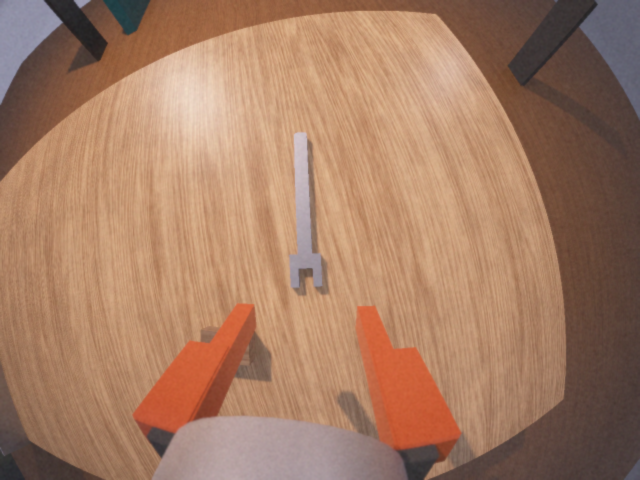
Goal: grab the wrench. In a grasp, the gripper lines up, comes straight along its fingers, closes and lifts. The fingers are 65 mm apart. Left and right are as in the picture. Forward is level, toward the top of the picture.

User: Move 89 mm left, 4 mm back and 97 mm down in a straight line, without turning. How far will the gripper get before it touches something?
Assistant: About 114 mm
